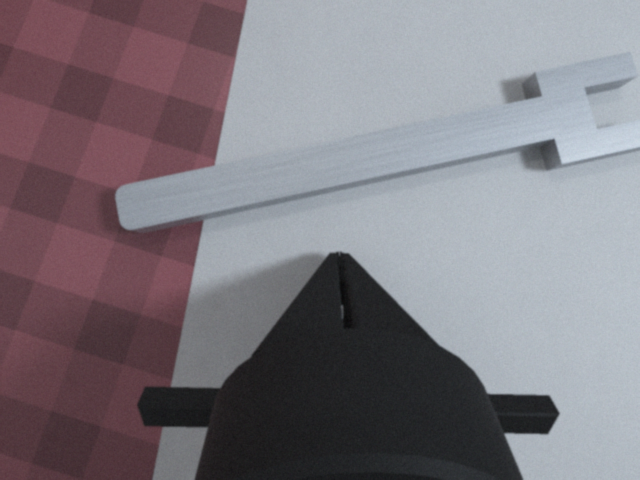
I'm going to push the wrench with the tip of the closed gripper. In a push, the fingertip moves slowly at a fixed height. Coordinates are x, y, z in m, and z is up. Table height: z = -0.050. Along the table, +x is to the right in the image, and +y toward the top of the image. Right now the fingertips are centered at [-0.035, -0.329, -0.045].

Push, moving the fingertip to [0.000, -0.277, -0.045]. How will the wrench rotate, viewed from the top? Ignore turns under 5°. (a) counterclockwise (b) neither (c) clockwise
b
